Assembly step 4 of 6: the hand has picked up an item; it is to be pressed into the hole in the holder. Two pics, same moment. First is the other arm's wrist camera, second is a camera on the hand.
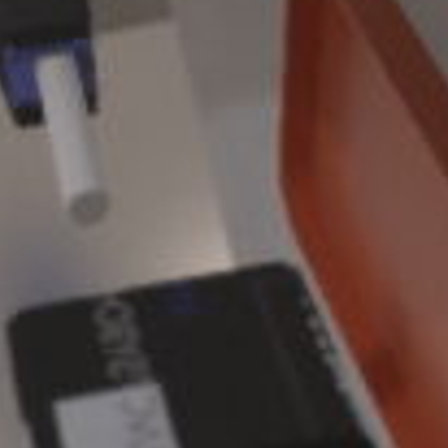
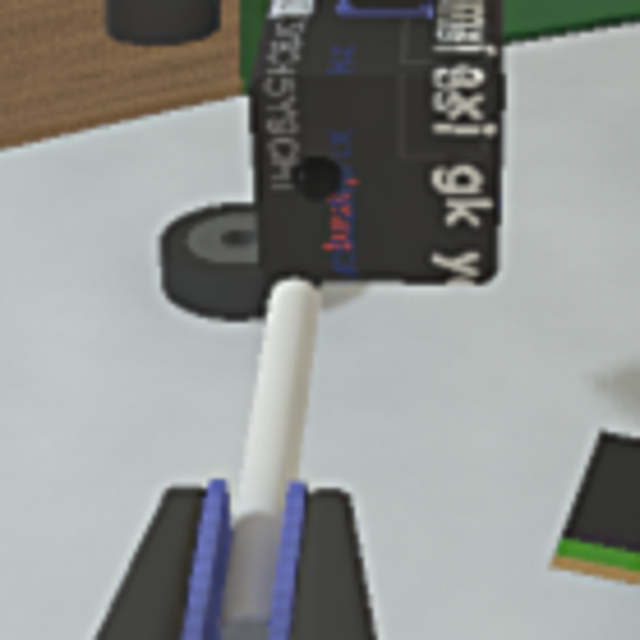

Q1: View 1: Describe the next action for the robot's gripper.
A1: Move the item 2.5 mm right. Then guide it straight in.
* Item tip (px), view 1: (87, 207)
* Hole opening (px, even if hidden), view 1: (153, 345)
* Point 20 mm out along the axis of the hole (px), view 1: (119, 230)
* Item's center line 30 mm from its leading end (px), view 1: (58, 80)
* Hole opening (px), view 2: (316, 178)
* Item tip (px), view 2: (296, 297)
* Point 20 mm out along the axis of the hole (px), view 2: (300, 284)
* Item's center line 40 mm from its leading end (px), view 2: (252, 604)
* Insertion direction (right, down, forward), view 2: [0.01, -0.73, 0.68]
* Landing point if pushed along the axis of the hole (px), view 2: (317, 159)
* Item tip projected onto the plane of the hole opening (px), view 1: (126, 351)
